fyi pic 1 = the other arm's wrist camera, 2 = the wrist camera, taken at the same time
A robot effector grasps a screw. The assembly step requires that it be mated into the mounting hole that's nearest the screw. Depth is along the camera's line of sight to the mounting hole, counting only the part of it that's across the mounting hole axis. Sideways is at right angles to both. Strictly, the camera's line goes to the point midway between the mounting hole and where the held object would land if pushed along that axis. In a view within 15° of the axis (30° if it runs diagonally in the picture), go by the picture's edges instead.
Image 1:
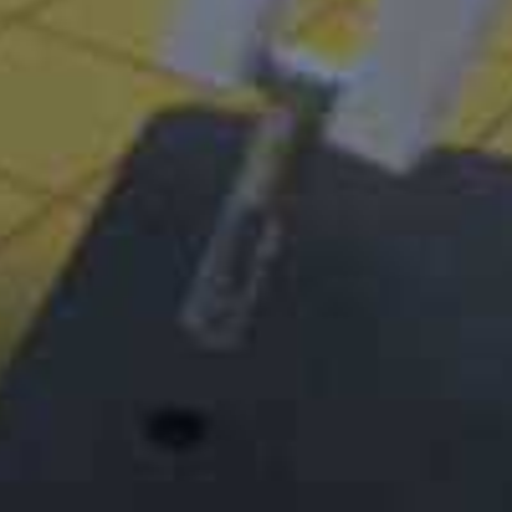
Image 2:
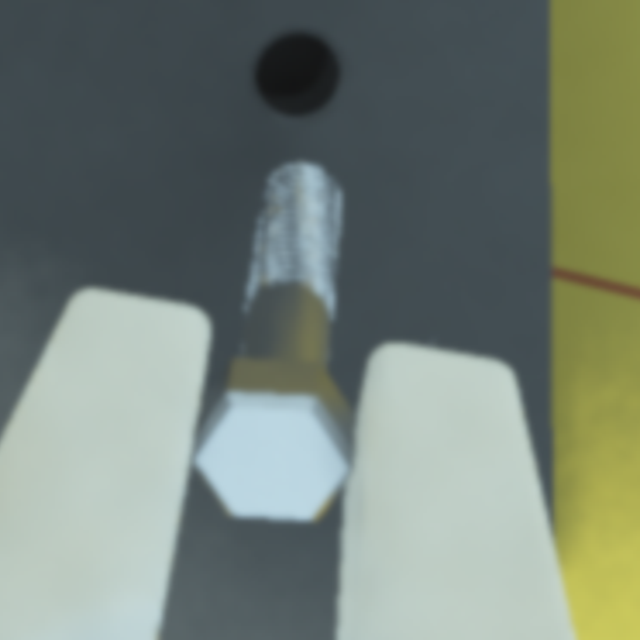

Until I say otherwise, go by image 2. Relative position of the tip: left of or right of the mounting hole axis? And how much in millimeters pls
3.8 mm left

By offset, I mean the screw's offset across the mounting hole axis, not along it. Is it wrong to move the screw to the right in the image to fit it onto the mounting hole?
No

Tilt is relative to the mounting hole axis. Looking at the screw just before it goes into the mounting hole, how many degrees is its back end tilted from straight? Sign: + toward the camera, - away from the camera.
-5°

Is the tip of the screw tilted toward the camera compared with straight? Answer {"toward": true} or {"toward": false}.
{"toward": true}

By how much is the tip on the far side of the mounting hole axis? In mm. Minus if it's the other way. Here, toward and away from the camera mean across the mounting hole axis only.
+5.1

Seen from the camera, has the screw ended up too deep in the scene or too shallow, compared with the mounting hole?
Too deep

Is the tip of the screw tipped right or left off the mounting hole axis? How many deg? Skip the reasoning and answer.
17° right

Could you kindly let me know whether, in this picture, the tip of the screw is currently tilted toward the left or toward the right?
The tip is tilted toward the right.
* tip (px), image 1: (209, 330)
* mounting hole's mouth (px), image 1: (178, 422)
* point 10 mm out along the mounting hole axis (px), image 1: (183, 332)
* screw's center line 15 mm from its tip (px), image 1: (264, 185)
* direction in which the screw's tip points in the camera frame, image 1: [-0.31, 0.88, 0.36]
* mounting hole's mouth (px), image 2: (299, 76)
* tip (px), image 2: (302, 194)
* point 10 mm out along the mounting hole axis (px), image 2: (325, 115)
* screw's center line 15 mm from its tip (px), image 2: (287, 329)
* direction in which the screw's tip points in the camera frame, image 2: [0.13, -0.40, 0.91]
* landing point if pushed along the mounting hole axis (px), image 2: (288, 168)
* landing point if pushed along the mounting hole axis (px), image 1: (205, 382)

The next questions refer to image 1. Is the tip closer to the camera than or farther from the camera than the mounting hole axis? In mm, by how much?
6.0 mm farther

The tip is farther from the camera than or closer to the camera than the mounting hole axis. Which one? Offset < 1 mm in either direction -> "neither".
farther

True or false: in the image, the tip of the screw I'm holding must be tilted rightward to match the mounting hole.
True

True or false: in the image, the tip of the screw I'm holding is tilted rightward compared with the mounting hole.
False
